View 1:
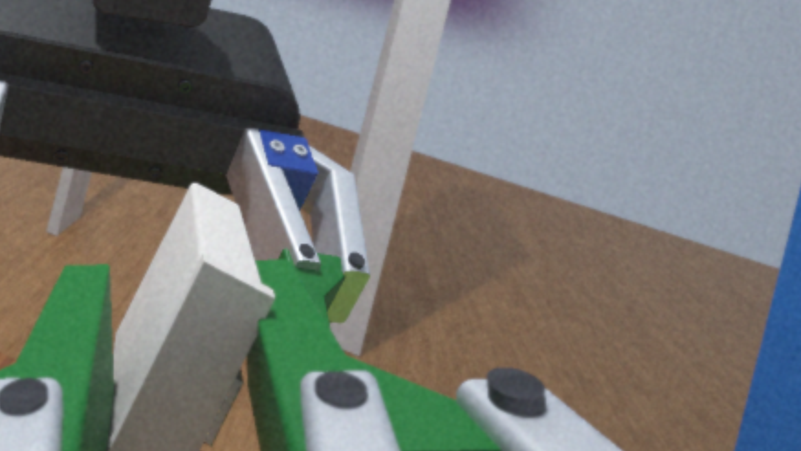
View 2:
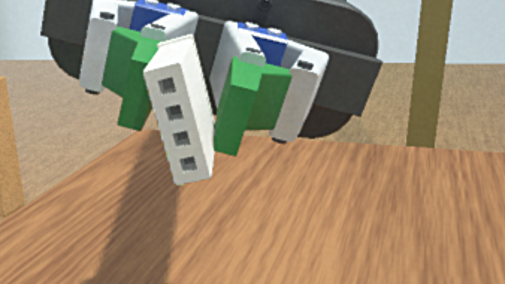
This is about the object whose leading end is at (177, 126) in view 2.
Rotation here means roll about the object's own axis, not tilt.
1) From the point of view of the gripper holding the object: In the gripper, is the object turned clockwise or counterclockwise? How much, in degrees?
29° clockwise
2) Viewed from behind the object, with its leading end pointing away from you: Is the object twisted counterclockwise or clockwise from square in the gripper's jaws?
Clockwise
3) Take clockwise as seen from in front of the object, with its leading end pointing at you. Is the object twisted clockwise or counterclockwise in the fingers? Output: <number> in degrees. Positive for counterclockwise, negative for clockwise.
+29
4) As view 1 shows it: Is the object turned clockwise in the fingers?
Yes
